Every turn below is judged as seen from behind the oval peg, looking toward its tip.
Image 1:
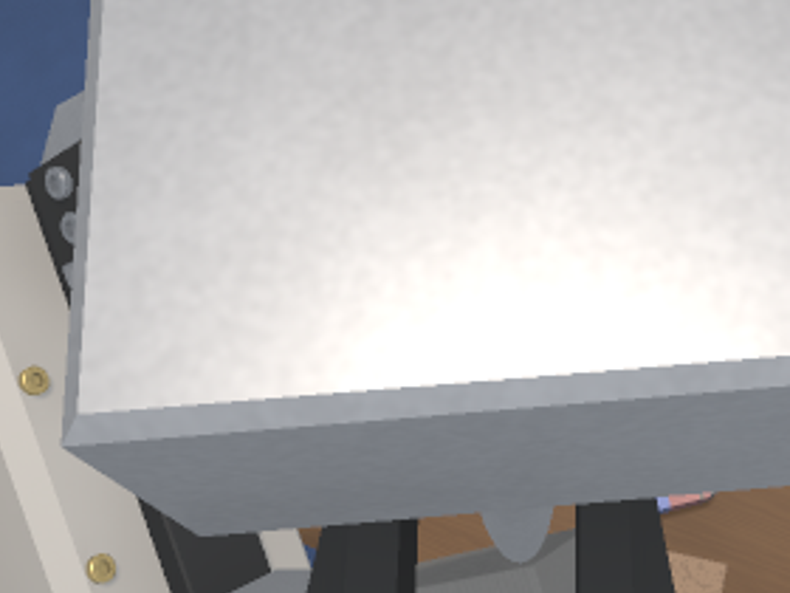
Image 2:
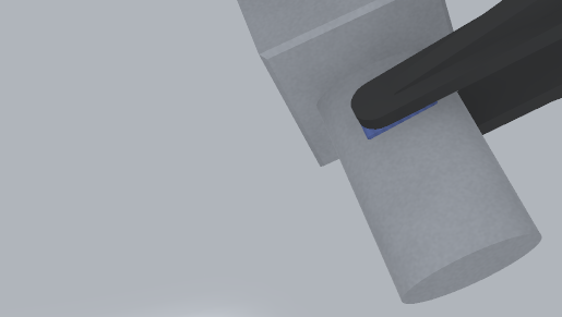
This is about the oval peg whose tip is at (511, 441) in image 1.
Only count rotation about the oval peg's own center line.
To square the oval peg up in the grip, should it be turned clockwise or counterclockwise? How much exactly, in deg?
5 degrees clockwise
